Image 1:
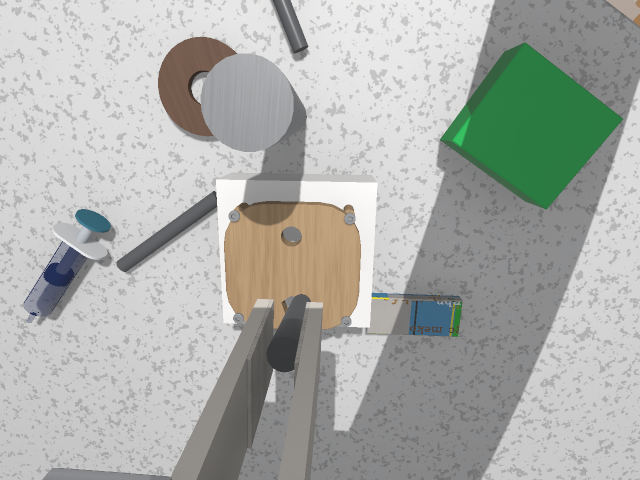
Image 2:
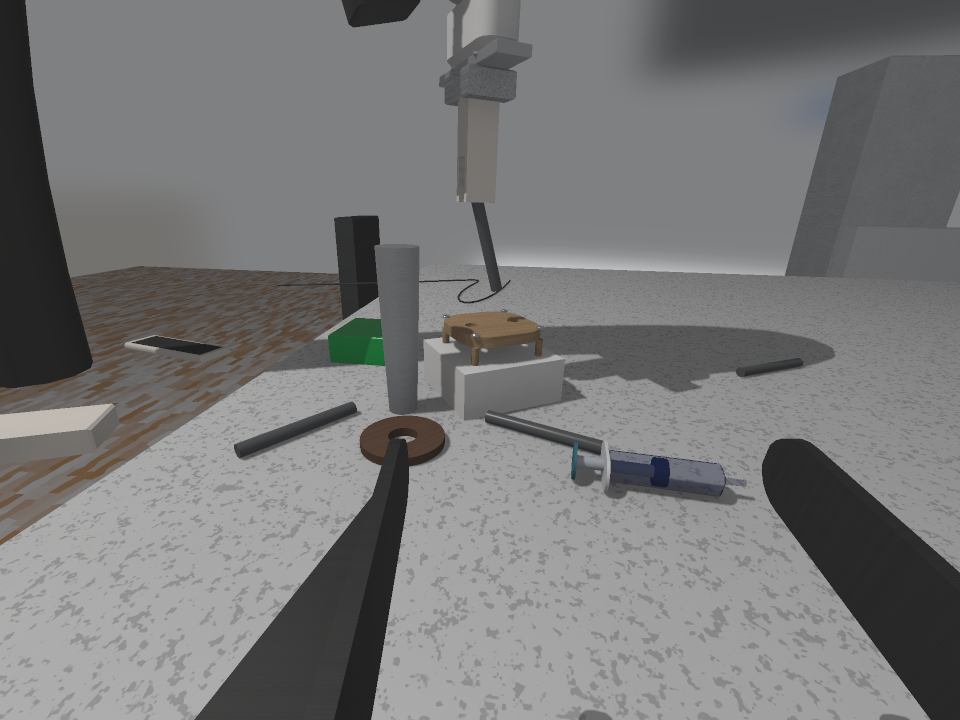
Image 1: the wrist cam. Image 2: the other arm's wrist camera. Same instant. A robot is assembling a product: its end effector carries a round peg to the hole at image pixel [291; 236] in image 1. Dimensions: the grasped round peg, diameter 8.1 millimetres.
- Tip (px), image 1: (301, 304)
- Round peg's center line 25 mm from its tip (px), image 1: (297, 315)
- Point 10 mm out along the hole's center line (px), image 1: (288, 242)
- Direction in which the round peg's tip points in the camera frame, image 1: [0.01, 0.00, 1.00]
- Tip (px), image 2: (496, 289)
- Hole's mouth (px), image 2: (471, 324)
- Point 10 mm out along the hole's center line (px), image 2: (471, 310)
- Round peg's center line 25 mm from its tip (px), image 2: (489, 255)
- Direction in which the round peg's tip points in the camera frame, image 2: [0.23, 0.88, 0.42]
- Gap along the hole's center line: 22.0 mm
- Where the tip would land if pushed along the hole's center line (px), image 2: (495, 319)
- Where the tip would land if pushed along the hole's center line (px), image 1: (305, 284)
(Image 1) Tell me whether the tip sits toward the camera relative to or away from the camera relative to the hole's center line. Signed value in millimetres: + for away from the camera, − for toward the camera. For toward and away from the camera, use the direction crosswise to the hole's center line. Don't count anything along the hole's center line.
+19.9
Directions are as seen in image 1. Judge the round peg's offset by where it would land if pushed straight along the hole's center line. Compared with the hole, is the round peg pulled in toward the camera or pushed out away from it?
Pushed out
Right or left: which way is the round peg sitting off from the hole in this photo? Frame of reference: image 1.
right
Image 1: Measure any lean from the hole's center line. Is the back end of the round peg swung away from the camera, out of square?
No
